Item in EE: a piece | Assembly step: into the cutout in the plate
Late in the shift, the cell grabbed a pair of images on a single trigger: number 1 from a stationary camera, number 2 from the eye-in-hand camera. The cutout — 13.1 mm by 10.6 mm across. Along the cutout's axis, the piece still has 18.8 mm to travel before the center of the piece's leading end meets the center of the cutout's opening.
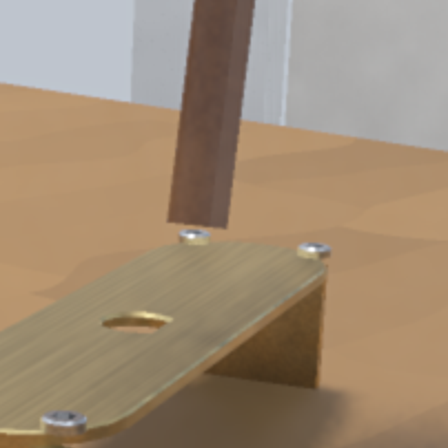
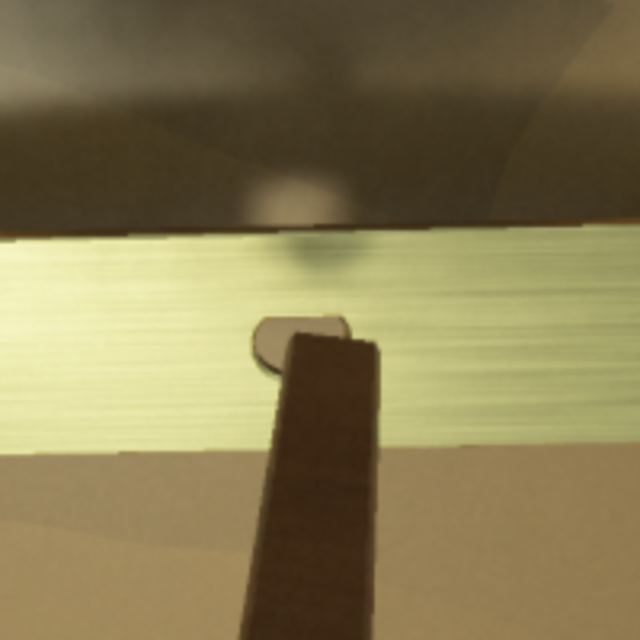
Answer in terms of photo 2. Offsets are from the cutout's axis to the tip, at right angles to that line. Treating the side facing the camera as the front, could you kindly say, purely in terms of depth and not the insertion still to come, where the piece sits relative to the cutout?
In front of it
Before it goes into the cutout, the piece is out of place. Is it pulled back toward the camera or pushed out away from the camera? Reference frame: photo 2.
Pulled back
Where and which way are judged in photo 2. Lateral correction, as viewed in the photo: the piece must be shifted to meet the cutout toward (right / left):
Left
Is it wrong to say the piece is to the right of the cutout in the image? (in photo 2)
No
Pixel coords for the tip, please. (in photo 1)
[200, 226]
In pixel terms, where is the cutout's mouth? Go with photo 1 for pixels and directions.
[138, 322]
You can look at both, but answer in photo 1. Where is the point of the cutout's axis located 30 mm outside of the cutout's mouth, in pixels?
[145, 155]
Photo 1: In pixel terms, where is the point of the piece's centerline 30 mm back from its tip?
[221, 53]
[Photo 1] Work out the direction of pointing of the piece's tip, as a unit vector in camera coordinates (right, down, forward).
[-0.12, 0.99, 0.05]
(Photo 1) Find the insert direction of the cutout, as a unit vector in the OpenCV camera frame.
[-0.02, 0.97, 0.25]
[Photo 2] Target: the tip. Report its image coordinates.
[332, 358]
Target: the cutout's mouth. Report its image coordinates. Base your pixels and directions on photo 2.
[301, 344]
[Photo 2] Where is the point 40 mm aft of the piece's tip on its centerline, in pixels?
[308, 611]
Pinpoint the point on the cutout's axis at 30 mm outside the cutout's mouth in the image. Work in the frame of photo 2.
[336, 491]
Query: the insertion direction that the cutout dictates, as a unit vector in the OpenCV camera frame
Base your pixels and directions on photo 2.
[0.00, -0.45, 0.89]
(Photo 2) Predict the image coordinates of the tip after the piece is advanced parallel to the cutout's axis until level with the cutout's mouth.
[310, 278]
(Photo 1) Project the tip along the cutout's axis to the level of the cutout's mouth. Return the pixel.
[194, 331]
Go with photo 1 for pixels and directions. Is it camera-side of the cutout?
Yes.
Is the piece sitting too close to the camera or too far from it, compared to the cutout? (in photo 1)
Too close
